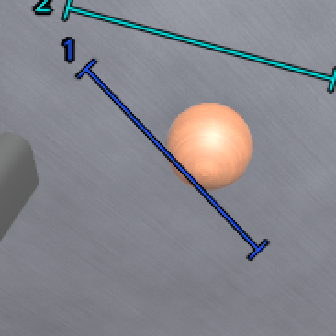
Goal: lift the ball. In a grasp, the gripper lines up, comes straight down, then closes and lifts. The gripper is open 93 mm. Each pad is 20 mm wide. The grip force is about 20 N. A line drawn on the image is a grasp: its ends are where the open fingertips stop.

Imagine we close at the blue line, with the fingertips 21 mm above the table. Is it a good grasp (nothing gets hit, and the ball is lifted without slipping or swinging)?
No.
